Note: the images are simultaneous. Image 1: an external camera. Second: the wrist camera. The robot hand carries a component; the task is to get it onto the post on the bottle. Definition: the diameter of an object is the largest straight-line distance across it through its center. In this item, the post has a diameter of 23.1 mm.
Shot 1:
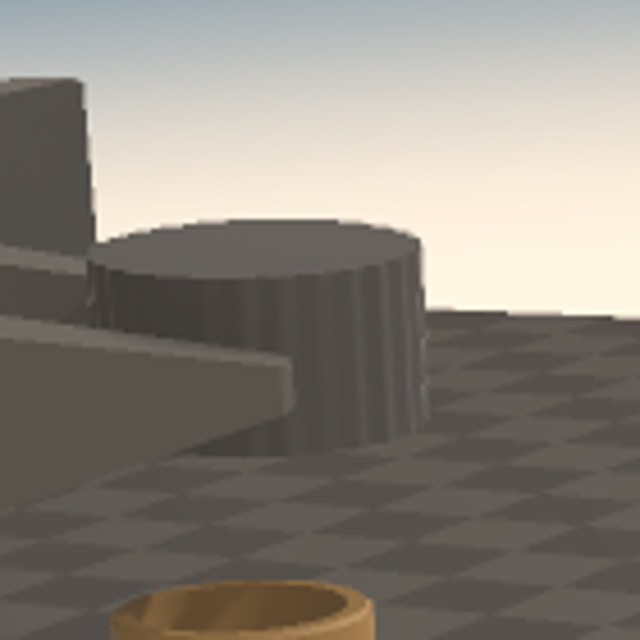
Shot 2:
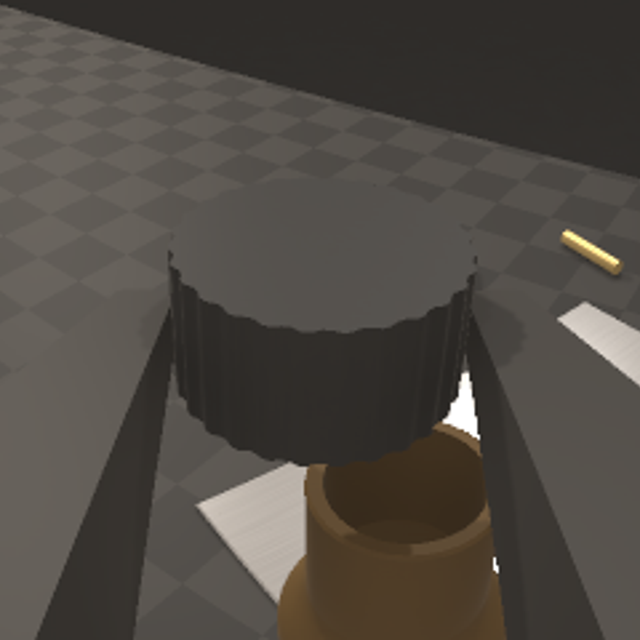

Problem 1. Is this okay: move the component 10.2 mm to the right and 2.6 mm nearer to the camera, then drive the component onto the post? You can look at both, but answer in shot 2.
No. Tilt the component's upper end 2 deg nearer to the camera, pivoting on its leading end. Then make that move, and push it straight on.

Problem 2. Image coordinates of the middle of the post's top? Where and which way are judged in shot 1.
(240, 607)

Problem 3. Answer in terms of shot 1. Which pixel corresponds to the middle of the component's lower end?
(261, 420)

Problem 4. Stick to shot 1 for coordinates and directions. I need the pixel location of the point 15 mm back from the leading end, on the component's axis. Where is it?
(252, 256)

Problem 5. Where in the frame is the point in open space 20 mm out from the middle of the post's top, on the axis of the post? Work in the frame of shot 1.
(220, 383)

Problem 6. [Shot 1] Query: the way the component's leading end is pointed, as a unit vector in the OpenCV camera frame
[0.06, 1.00, 0.07]

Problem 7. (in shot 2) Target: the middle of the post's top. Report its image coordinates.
(407, 480)

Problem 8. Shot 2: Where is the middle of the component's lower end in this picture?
(317, 369)

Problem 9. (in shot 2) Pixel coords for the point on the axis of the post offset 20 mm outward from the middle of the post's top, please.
(418, 348)

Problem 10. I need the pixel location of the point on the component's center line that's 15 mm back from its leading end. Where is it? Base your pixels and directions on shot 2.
(322, 250)

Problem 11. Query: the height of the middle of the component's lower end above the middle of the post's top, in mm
14.6 mm

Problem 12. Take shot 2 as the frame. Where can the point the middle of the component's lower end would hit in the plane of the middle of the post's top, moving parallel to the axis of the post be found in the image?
(318, 462)

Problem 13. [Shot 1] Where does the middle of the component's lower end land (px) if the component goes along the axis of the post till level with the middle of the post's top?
(275, 580)
